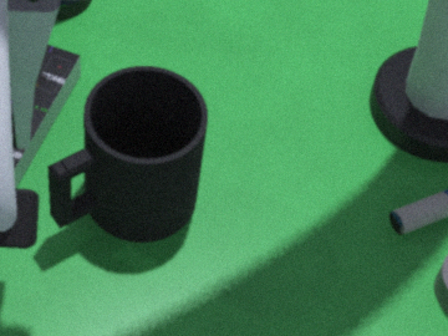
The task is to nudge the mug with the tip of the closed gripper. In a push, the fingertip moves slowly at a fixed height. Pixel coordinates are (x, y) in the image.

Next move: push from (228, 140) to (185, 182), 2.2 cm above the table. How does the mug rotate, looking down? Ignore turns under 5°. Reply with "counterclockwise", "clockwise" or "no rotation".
clockwise
